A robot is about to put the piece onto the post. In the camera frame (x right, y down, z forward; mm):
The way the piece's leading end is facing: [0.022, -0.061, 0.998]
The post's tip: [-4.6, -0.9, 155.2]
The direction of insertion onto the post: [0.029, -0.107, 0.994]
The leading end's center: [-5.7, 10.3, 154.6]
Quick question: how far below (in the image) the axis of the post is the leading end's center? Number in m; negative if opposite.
0.0111
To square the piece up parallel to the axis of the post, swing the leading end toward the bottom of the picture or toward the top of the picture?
Up
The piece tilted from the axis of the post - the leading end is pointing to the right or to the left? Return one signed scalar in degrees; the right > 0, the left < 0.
-0.4
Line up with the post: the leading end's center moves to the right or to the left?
Right
